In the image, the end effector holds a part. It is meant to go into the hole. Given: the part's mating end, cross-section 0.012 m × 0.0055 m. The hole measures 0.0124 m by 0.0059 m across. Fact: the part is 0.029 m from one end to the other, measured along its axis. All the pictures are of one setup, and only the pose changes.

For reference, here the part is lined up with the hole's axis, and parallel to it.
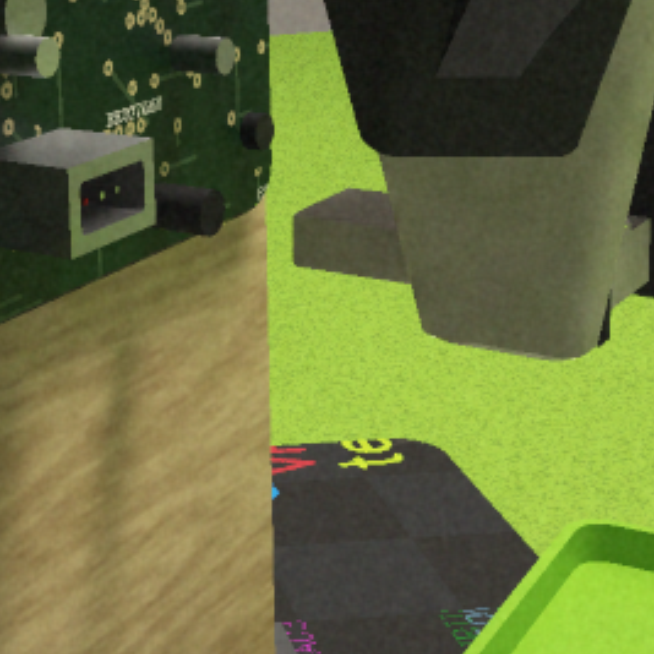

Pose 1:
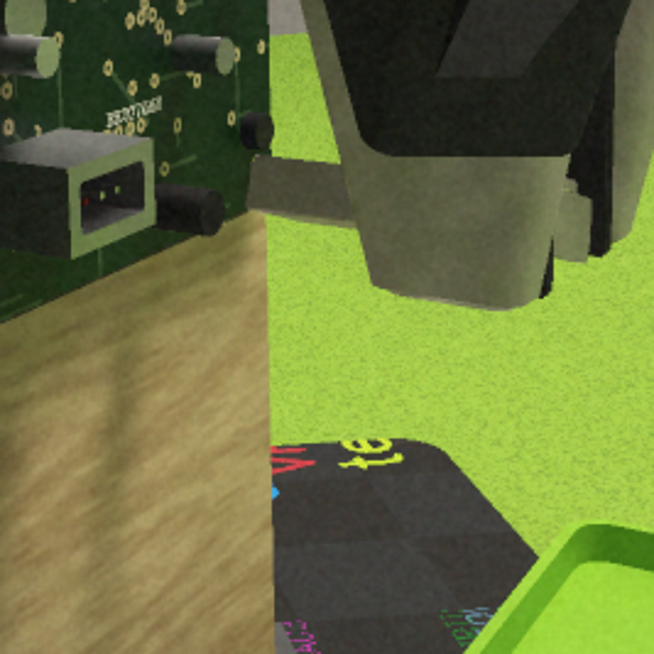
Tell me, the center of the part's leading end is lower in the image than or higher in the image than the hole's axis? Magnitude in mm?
Higher, 3.1 mm
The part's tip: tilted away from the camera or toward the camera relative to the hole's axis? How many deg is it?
0 degrees
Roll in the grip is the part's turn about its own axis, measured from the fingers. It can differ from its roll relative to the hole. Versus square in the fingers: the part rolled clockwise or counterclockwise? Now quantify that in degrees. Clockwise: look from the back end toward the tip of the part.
Clockwise, 20 degrees
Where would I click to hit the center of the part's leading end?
[275, 188]
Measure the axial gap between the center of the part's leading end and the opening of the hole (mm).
19.4 mm

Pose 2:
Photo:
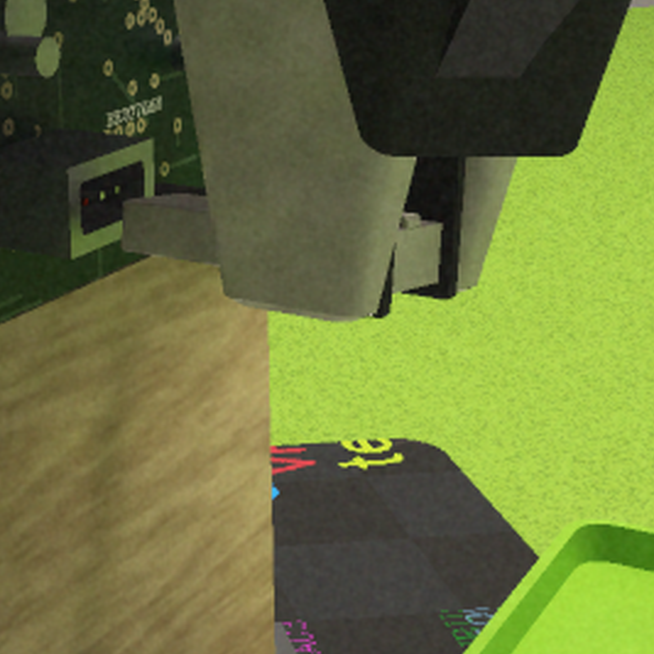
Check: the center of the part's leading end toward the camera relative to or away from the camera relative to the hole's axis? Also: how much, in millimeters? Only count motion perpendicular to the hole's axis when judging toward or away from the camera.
Away, 0.3 mm
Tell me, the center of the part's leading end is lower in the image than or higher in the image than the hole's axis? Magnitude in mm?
Lower, 2.0 mm
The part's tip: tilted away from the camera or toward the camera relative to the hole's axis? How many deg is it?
Toward, 1 degree
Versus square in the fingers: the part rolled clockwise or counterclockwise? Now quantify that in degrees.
0 degrees
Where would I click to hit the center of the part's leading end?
[151, 221]
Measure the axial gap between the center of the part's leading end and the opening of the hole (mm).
5.0 mm

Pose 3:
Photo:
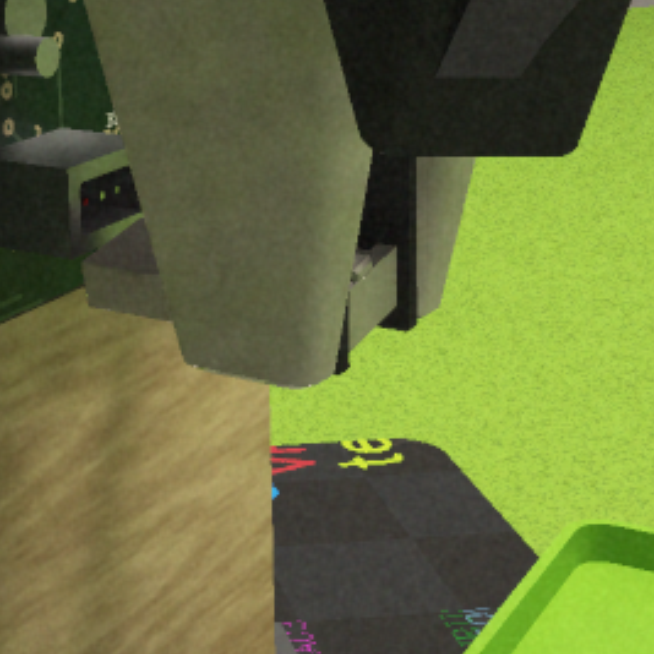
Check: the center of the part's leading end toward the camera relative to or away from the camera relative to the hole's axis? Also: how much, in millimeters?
Toward, 2.0 mm
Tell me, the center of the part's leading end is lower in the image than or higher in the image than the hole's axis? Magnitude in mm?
Lower, 6.9 mm
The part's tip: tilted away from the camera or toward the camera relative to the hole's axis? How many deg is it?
0 degrees
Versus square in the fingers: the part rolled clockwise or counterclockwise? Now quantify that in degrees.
Counterclockwise, 10 degrees
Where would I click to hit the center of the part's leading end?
[113, 261]
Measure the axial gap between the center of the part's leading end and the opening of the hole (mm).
2.5 mm

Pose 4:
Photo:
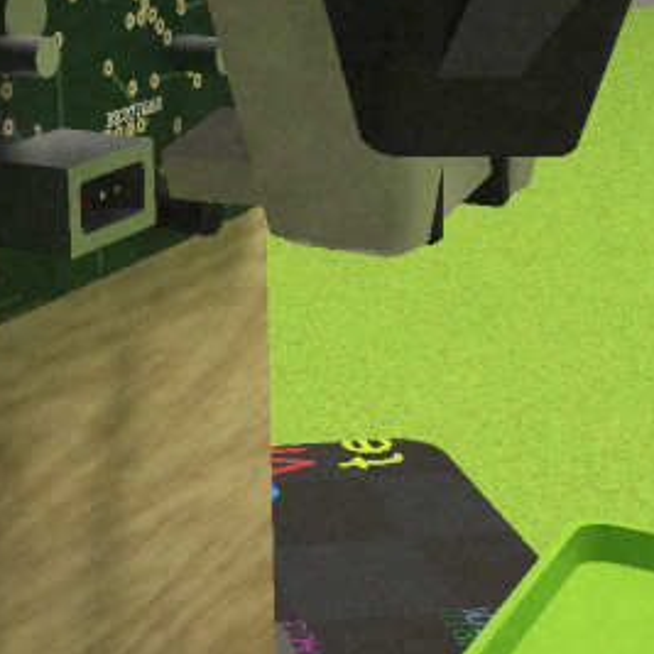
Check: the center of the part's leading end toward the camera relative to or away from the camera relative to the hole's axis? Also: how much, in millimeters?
Toward, 0.6 mm
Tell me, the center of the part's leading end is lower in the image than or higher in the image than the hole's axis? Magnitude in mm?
Higher, 6.0 mm
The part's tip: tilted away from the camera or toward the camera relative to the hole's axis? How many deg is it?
Away, 3 degrees
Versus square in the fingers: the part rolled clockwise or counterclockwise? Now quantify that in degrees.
Counterclockwise, 13 degrees
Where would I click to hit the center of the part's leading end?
[194, 151]
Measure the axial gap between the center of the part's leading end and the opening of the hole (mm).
9.8 mm

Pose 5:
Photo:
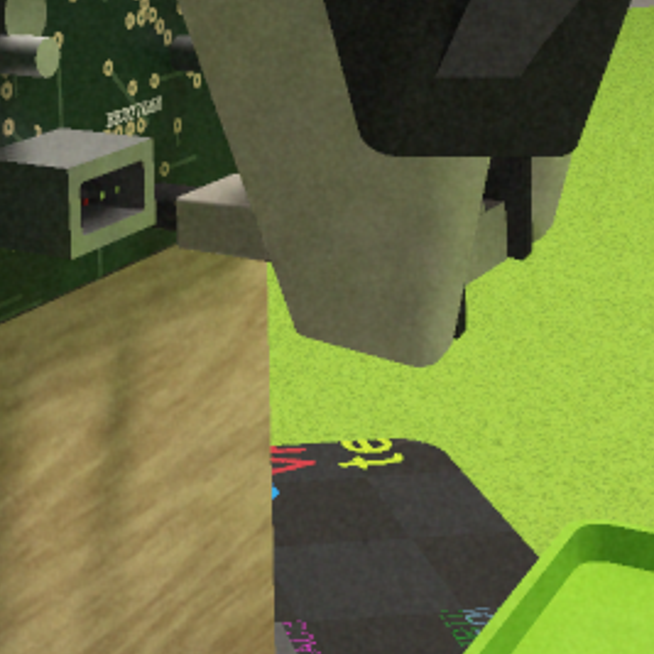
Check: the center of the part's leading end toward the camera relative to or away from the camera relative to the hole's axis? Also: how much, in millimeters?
Toward, 0.1 mm
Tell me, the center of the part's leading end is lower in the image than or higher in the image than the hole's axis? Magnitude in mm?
0.0 mm
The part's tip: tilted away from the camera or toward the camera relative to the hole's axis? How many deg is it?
0 degrees
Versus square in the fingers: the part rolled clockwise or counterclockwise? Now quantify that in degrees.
Clockwise, 14 degrees
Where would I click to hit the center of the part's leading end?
[205, 210]
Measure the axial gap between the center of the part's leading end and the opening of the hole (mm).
11.6 mm

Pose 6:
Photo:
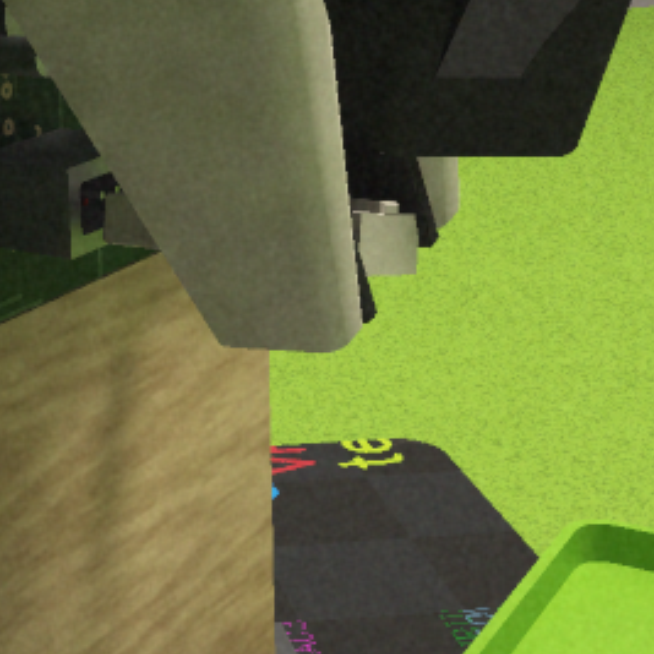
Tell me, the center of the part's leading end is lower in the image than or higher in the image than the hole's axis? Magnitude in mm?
Lower, 1.9 mm
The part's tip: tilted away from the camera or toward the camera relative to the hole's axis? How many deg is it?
0 degrees
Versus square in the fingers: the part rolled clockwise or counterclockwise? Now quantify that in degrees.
Clockwise, 30 degrees
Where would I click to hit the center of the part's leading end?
[133, 217]
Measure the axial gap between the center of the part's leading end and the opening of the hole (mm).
2.9 mm

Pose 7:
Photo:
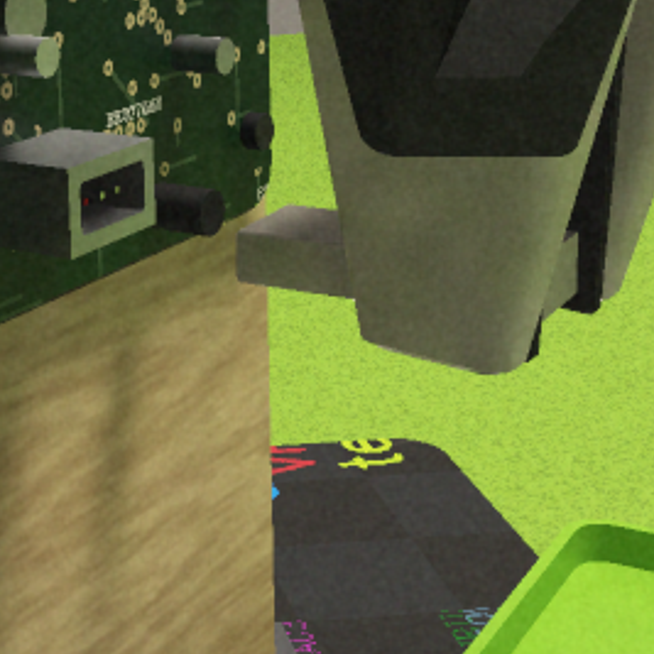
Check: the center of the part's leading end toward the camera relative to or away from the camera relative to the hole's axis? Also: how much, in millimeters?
Away, 0.8 mm
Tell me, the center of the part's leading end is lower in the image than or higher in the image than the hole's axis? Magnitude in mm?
Lower, 2.5 mm
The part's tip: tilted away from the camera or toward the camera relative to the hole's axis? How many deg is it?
Toward, 3 degrees
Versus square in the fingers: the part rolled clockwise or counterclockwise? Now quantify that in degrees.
0 degrees
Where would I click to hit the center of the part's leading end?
[262, 242]
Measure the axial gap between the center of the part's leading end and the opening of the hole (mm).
18.2 mm
